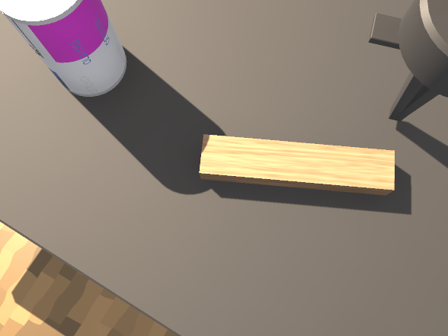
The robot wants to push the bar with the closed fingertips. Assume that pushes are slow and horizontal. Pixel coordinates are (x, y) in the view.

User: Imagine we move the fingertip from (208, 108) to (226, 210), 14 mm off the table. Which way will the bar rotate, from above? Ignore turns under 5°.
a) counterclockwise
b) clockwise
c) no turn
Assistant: a

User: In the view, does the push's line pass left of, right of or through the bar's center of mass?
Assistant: Left of it

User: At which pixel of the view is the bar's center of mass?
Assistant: (295, 165)

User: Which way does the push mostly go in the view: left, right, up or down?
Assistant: down
